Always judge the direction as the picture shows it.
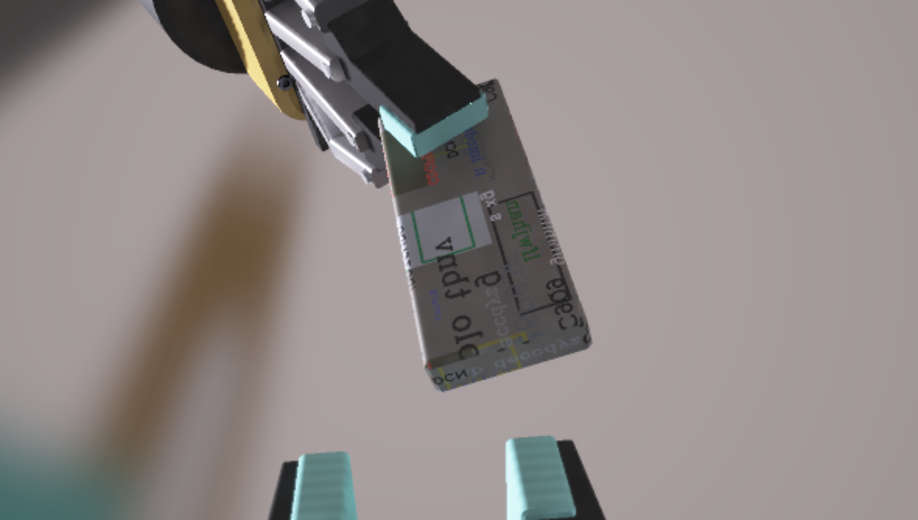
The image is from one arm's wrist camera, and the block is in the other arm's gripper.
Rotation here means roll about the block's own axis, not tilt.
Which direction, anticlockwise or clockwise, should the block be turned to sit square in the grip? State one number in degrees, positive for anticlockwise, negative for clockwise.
-4.6

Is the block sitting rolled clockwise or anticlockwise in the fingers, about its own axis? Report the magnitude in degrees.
Anticlockwise, 4.6°
